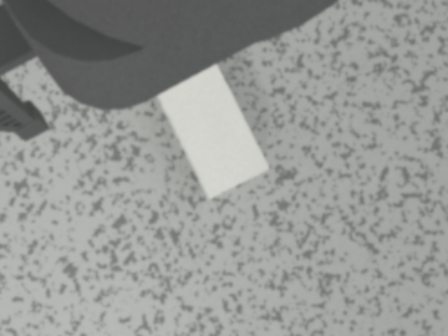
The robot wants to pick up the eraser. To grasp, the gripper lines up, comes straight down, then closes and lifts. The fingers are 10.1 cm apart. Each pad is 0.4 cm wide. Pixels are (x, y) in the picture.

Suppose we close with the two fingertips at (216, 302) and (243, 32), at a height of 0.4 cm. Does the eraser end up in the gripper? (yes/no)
no
